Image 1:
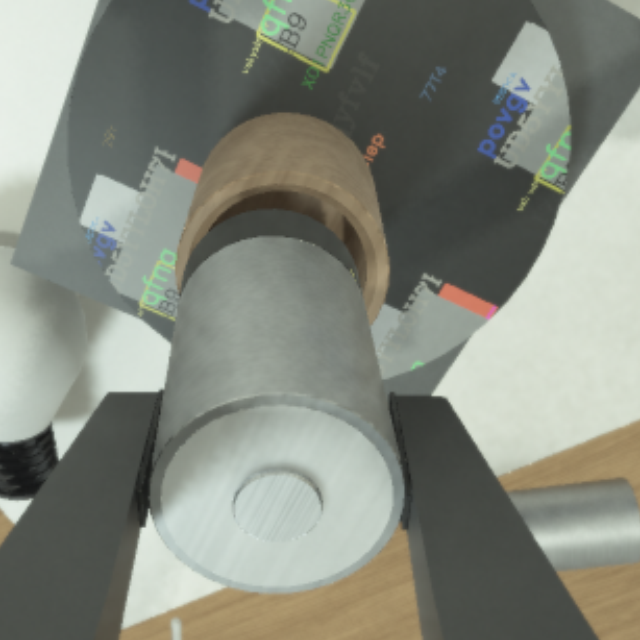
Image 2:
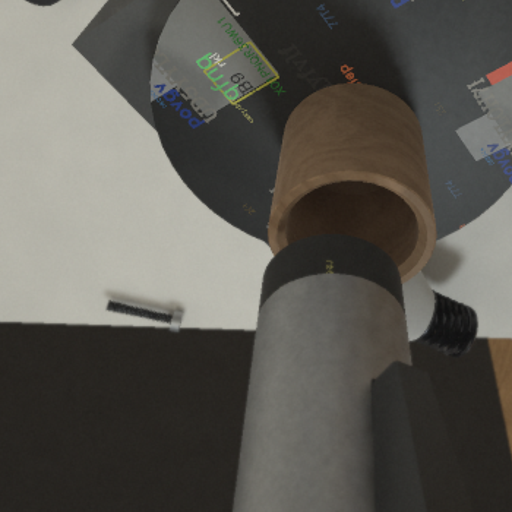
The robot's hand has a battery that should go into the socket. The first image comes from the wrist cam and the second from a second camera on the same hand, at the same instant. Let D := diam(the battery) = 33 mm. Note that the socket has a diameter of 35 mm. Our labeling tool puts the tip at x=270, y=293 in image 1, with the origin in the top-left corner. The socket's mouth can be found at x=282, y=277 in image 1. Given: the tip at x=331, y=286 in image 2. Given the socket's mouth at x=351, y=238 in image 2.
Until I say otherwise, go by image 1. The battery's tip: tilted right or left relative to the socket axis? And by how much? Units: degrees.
2.7° left

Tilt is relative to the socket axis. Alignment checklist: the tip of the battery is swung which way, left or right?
left

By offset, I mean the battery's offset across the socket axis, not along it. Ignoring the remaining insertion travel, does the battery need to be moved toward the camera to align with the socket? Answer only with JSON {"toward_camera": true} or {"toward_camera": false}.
{"toward_camera": false}

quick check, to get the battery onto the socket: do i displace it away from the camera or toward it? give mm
away from the camera, 4.2 mm
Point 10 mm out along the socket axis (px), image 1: x=280, y=298
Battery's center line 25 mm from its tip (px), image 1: x=272, y=361
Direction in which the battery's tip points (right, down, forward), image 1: [-0.03, -0.55, 0.83]
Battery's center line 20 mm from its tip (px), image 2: x=331, y=355
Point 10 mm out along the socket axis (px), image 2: x=351, y=267
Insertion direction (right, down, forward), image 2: [0.03, -0.54, 0.84]
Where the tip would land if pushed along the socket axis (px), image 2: x=333, y=236
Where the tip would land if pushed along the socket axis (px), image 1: x=273, y=257
